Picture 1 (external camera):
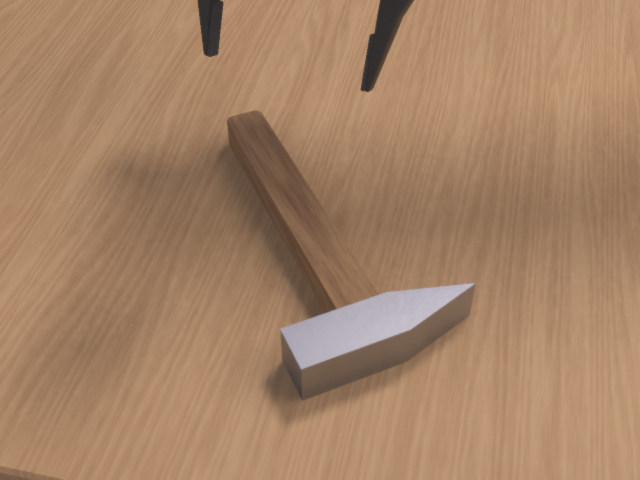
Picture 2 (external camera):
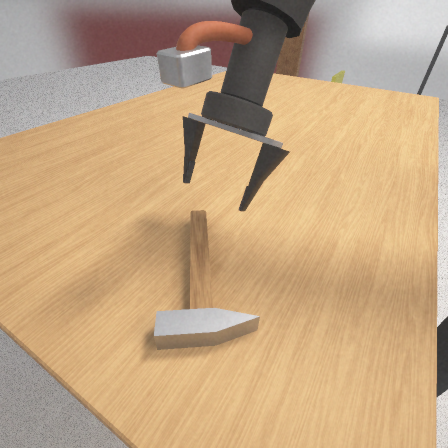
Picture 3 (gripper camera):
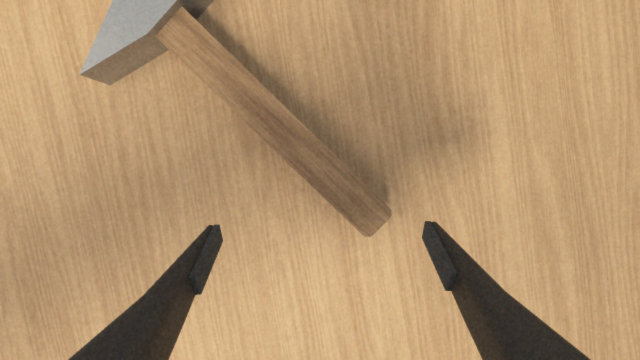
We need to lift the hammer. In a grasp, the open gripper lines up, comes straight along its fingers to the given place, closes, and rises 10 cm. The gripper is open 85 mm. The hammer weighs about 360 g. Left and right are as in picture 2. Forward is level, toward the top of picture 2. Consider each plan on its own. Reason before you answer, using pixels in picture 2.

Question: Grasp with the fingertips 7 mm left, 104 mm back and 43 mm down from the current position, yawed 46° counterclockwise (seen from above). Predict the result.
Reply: Open fingertips: (159, 291) and (243, 285)
Their height above the table: 17 mm
Way in: clear.
The fingers overlap it by 3 mm from their tips.
Width at the pads: 21 mm
Once gripped, the pads press on it head-on.
Weight: about 360 g
Center of mass: (198, 318)
The pads can hold that.
Answer: It's held firmly, and lifts cleanly.

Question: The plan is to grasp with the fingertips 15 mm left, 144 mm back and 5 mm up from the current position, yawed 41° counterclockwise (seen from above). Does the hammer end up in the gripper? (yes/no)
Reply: Open fingertips: (132, 290) and (240, 290)
Their height above the table: 66 mm
Way in: clear.
Between the pads: nothing. They close 44 mm short of it.
Answer: no

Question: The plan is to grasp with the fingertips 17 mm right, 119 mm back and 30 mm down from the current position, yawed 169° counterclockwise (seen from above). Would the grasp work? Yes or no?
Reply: Open fingertips: (200, 265) and (257, 325)
Their height above the table: 31 mm
Way in: clear.
Between the pads: nothing. They close 6 mm short of it.
Answer: No
